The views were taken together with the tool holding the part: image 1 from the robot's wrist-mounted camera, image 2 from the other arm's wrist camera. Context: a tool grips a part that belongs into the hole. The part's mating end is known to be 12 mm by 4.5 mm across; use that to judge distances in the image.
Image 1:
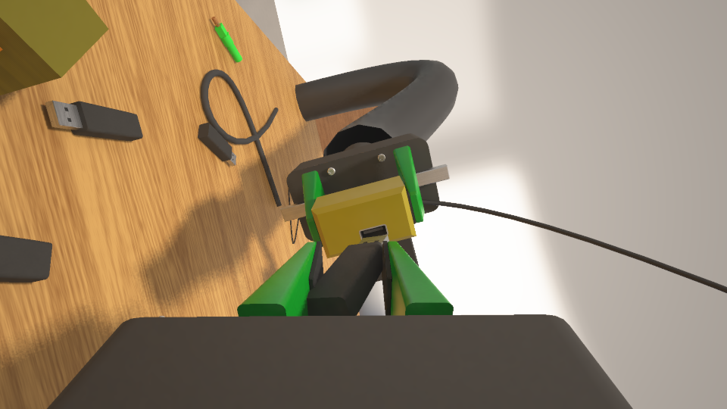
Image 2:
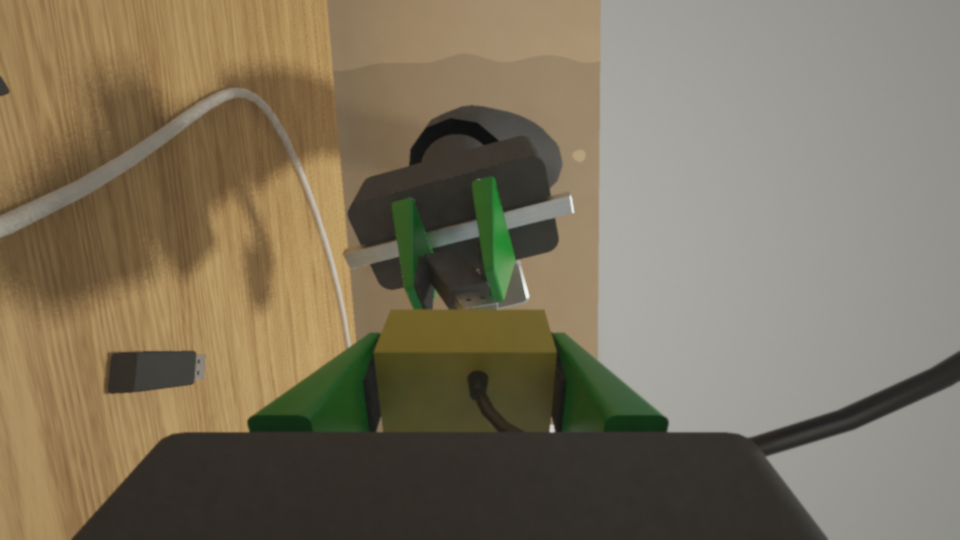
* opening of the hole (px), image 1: (373, 232)
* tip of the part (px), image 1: (376, 240)
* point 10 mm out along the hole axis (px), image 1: (374, 241)
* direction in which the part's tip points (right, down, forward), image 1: [0.35, -0.35, 0.87]
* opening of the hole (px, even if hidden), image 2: (478, 329)
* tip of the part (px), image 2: (481, 311)
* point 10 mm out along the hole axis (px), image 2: (478, 313)
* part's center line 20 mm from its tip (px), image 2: (462, 288)
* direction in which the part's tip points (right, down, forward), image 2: [0.36, 0.36, -0.86]
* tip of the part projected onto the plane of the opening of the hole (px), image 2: (481, 333)
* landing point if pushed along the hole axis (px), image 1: (375, 229)
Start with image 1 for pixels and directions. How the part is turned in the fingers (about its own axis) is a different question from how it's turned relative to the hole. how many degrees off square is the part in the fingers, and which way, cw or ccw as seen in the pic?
17° ccw
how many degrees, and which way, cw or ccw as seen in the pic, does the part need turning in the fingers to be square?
17° cw
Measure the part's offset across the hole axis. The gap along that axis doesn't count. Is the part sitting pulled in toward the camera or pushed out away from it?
Pulled in toward the camera, 1.7 mm.
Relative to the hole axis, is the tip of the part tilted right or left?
right
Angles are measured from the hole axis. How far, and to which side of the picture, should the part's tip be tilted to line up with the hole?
21° to the left
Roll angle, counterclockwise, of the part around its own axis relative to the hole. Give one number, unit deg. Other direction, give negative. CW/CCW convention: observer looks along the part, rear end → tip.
2
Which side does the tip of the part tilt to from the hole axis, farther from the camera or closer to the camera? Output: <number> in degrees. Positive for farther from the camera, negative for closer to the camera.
-2
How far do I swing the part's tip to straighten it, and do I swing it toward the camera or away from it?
2°, away from the camera
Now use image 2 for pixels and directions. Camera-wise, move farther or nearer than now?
Nearer
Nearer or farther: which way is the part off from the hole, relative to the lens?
Farther
